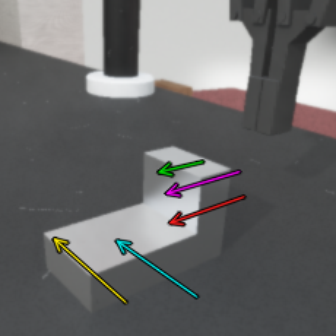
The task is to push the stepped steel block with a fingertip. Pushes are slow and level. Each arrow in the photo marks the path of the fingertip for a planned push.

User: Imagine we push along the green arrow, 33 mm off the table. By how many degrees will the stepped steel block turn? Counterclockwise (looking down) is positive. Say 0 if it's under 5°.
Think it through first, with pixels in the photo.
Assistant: The push goes from (202, 161) to (159, 172).
In the photo, it goes mostly left.
The center of mass is at (150, 228). Projected to the push's height, it's at (151, 191).
The push's line passes above the center of mass.
Pushing left, above the center of mass, turns it counterclockwise.
Answer: 10
